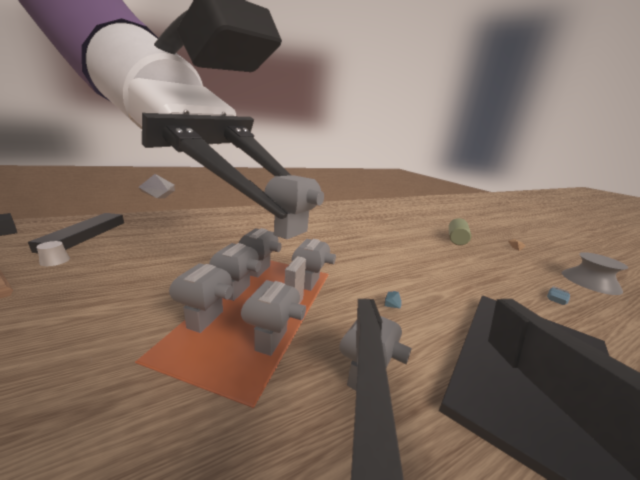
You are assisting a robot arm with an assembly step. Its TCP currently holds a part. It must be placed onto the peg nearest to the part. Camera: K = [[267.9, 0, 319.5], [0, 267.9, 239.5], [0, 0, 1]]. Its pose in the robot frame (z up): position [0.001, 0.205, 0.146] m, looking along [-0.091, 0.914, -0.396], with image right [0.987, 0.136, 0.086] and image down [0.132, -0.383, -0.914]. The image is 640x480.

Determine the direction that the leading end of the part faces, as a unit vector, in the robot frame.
[-0.01, -0.06, -1.00]
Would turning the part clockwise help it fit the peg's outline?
No.
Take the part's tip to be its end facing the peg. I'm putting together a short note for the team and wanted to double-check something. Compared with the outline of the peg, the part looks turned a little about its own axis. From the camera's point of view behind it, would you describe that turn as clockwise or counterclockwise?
Clockwise
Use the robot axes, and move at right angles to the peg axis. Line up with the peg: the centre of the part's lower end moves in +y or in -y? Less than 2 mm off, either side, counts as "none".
none
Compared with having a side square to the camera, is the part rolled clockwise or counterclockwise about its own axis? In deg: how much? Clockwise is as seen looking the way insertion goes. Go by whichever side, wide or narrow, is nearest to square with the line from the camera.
clockwise, 35°
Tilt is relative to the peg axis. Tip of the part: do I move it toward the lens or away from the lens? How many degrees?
Away from the lens, 3°
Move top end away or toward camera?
toward
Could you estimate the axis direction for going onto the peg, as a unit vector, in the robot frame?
[0.00, 0.00, -1.00]
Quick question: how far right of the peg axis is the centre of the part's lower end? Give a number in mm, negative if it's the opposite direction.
-4.9
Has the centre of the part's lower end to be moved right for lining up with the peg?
yes
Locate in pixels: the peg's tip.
(296, 261)
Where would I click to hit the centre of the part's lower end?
(291, 233)
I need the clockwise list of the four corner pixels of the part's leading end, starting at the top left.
(273, 235), (294, 227), (307, 231), (287, 239)
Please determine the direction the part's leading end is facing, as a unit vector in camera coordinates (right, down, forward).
[-0.10, 0.93, 0.34]
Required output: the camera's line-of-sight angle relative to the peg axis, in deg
62°
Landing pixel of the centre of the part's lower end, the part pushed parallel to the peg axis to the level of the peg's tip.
(289, 260)
